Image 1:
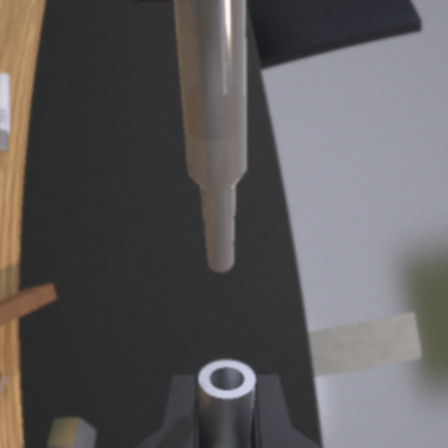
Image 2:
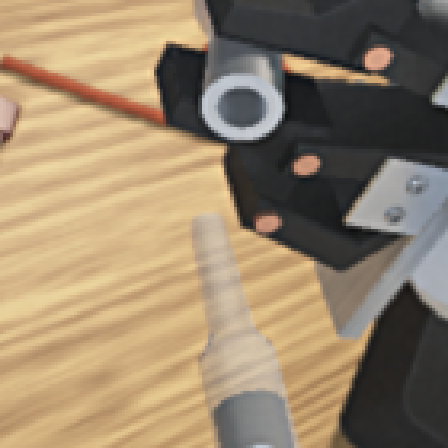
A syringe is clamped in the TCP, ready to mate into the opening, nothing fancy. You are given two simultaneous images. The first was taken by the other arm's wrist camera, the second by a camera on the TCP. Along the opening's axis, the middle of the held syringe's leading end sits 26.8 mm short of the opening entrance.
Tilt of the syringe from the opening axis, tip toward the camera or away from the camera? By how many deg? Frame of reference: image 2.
Toward, 8°

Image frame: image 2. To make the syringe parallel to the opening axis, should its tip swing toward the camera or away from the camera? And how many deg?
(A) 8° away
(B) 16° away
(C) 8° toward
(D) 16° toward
A

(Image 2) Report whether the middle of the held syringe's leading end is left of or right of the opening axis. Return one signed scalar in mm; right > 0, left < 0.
-3.6

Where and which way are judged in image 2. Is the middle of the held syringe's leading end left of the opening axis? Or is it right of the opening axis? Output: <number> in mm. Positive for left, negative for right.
3.6
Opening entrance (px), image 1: (226, 378)
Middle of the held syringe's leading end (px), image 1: (220, 263)
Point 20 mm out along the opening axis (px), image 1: (229, 302)
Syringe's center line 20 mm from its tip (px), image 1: (217, 176)
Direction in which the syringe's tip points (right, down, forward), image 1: [0.04, 0.72, 0.69]
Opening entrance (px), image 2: (242, 107)
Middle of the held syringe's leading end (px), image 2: (207, 223)
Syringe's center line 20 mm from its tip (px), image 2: (234, 346)
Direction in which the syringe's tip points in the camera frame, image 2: [-0.22, -0.78, 0.59]
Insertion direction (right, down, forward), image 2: [-0.01, -0.69, 0.73]
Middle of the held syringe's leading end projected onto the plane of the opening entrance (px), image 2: (218, 107)
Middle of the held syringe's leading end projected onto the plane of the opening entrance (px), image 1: (219, 368)
